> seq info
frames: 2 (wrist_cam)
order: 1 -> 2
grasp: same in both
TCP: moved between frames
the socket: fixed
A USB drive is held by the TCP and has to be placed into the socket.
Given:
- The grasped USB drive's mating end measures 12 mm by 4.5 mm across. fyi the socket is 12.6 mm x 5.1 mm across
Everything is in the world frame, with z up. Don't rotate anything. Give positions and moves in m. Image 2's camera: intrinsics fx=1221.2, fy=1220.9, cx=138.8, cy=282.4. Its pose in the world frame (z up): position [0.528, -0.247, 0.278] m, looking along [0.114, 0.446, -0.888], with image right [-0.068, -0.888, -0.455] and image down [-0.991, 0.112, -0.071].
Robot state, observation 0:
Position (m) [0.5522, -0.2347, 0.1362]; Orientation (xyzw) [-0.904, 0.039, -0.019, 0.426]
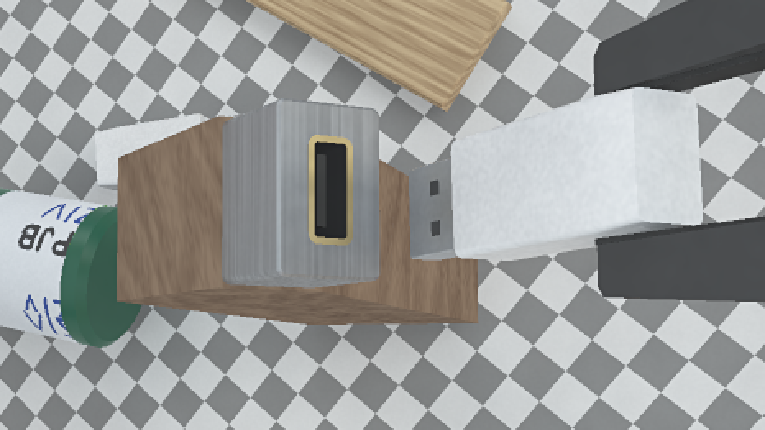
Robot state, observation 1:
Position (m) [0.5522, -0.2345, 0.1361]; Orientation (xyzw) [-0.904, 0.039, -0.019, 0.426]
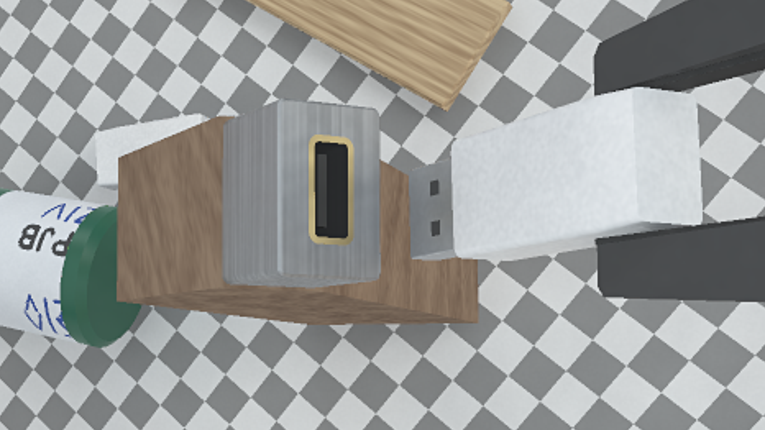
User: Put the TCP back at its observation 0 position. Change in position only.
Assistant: [0.0000, -0.0002, 0.0001]
